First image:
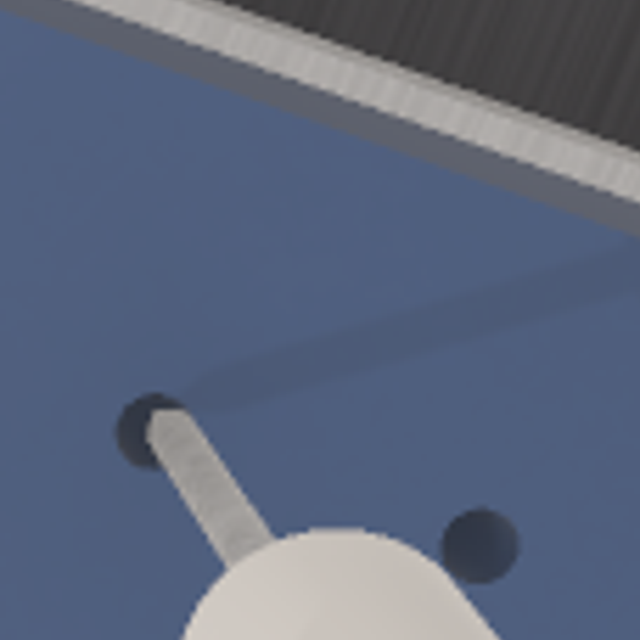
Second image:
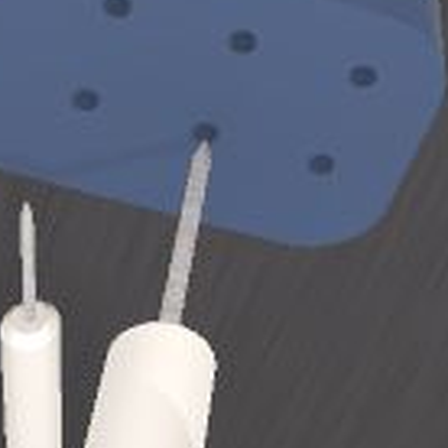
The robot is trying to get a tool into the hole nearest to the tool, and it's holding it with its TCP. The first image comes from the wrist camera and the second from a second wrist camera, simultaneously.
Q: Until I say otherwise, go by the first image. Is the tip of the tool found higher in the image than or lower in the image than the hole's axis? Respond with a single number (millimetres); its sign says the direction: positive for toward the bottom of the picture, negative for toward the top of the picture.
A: -1.1
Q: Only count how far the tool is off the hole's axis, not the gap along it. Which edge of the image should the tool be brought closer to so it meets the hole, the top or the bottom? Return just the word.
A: bottom
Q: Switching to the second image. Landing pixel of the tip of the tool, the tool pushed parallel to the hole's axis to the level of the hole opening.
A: (205, 139)
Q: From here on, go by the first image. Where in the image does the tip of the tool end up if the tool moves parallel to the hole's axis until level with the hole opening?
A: (156, 409)
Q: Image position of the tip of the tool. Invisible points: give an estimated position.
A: (158, 412)
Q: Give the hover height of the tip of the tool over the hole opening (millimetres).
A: 0.5
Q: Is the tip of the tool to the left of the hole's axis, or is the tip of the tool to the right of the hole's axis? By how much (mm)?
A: 0.0 mm
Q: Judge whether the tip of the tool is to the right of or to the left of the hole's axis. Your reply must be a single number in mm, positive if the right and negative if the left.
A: 0.0
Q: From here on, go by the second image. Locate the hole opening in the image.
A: (205, 133)
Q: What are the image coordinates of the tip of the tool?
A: (205, 141)
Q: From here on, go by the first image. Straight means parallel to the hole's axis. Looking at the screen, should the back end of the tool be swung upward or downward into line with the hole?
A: upward
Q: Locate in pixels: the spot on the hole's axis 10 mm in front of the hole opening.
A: (198, 487)
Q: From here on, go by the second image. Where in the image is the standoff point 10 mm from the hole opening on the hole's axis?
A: (194, 192)
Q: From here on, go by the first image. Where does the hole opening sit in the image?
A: (154, 432)
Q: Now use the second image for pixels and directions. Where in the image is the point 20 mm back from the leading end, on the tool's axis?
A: (181, 261)
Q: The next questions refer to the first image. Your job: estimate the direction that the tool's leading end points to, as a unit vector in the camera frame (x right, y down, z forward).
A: [0.02, -0.25, 0.97]
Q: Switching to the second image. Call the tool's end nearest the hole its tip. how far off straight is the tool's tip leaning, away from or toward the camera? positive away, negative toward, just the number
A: +3°
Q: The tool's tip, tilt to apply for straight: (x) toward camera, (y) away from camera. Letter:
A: x
